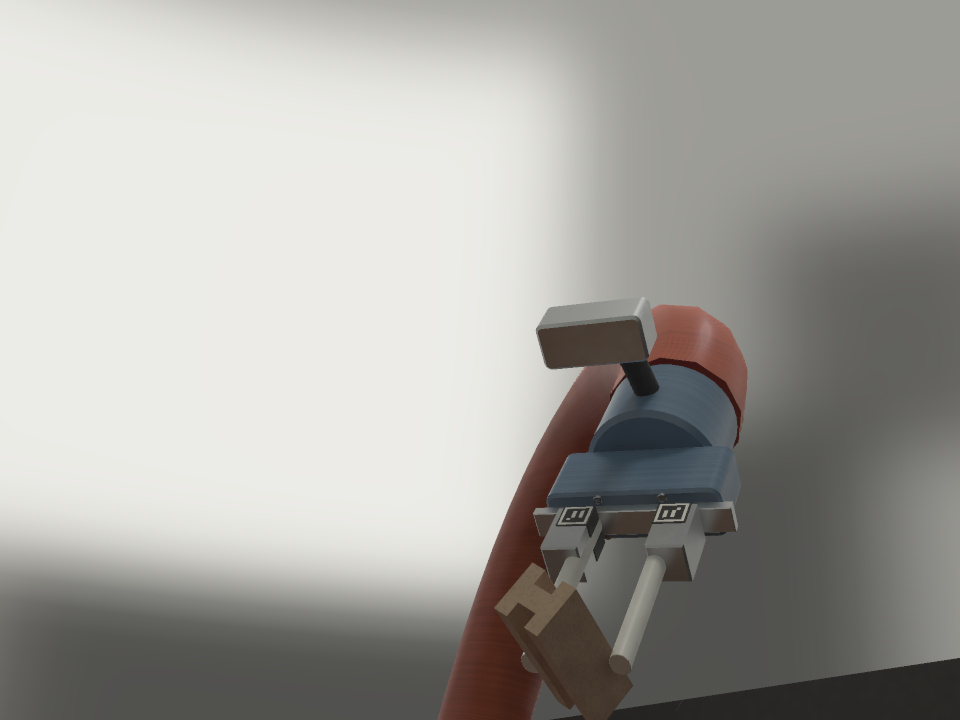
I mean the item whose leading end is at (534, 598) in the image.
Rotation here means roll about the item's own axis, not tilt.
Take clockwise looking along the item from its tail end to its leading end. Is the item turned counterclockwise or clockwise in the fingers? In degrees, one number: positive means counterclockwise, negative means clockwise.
30.5
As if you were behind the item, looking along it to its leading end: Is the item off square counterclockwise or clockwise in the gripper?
counterclockwise
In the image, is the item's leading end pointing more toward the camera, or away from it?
toward
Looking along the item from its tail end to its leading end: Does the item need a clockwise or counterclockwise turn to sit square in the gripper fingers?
clockwise
